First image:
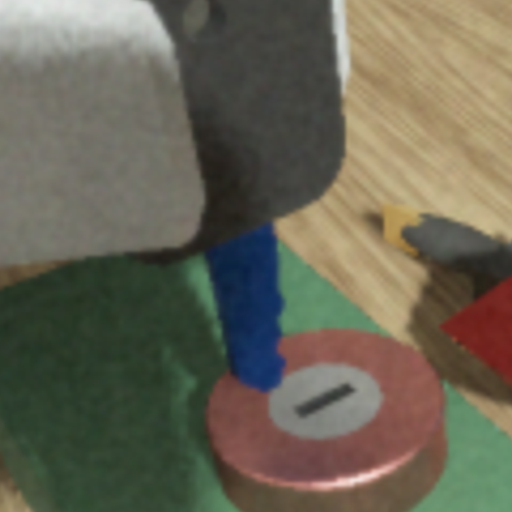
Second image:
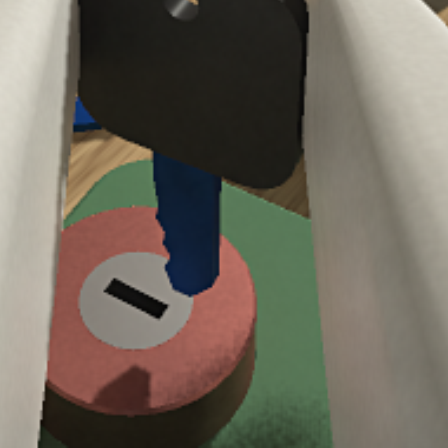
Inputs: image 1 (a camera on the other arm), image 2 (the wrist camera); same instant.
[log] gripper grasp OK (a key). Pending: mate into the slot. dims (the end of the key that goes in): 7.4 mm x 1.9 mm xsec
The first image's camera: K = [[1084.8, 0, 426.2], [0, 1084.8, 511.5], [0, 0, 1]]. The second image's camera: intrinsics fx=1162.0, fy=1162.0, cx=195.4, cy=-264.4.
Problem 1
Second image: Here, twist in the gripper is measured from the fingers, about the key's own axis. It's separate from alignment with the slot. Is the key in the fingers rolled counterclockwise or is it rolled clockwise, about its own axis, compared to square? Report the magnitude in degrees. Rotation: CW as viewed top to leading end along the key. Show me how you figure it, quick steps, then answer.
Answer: Across its leading end, its midline runs from (176, 283) to (194, 291)
Square in the fingers, that would run from (175, 287) to (195, 287)
So it's rolled about 27° clockwise
=> clockwise, 27 degrees
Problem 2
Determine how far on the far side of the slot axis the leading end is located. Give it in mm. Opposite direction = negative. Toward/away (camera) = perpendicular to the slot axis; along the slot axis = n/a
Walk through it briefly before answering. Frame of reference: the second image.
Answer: The second image: leading end at (185, 287), slot at (136, 298)
The first image: leading end at (268, 385), slot at (324, 400)
Let g be the gap along the axis, d the offset away from the second image's camera, and s the offset to the right in the second image
s ≈ 5.7 mm
In the second image it looks 0.9 mm out along the axis: 0.64 g + 0.77 d - 0.02 s = 0.9
In the first image it looks 2.5 mm out along the axis: 0.77 g - 0.34 d - 0.54 s = 2.5
Solving: g = 5.7 mm, d = -3.4 mm
=> -3.4
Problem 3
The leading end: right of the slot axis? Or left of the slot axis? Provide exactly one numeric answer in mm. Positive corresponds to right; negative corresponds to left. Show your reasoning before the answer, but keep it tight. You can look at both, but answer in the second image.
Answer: Leading end at (185, 287), slot at (136, 298)
Gap along the axis ≈ 5.8 mm
Pushed straight in, it lands at (185, 323)
Its miss has a component of 49.0 px right
Scale that way ≈ 8.61 px/mm
Offset = 49.0 / 8.61 = 5.7 mm
=> 5.7
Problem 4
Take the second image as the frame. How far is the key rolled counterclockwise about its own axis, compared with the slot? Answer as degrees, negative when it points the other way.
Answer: 3
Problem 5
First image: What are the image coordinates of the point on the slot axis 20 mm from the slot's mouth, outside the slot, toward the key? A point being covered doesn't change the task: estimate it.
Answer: (303, 254)
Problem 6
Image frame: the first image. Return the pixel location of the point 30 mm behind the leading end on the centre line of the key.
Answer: (219, 132)
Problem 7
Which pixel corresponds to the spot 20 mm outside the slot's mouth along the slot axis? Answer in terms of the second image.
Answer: (133, 170)
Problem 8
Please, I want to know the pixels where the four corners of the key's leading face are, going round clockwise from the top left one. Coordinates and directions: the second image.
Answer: (180, 277), (198, 284), (190, 297), (173, 289)
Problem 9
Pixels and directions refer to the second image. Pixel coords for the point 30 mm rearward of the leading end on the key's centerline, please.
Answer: (186, 78)
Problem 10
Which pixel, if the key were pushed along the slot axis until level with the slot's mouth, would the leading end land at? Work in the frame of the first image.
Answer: (276, 423)
